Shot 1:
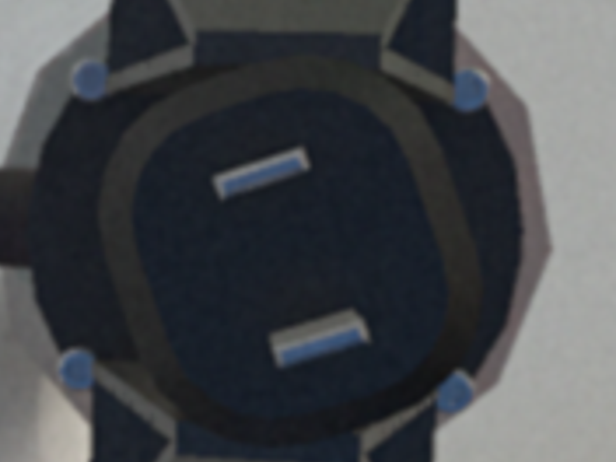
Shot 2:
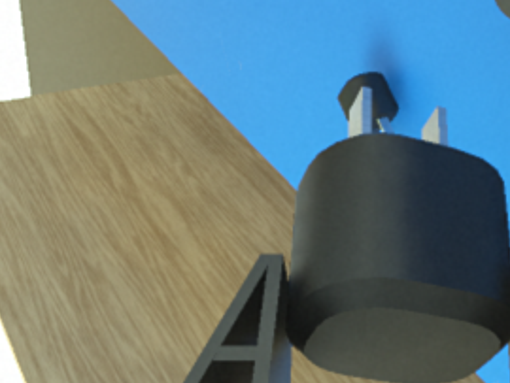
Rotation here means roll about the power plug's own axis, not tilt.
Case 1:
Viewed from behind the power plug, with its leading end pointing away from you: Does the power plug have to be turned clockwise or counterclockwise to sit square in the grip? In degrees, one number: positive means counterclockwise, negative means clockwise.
+21
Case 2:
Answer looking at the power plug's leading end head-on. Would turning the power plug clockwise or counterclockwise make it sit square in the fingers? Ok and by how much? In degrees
21° clockwise
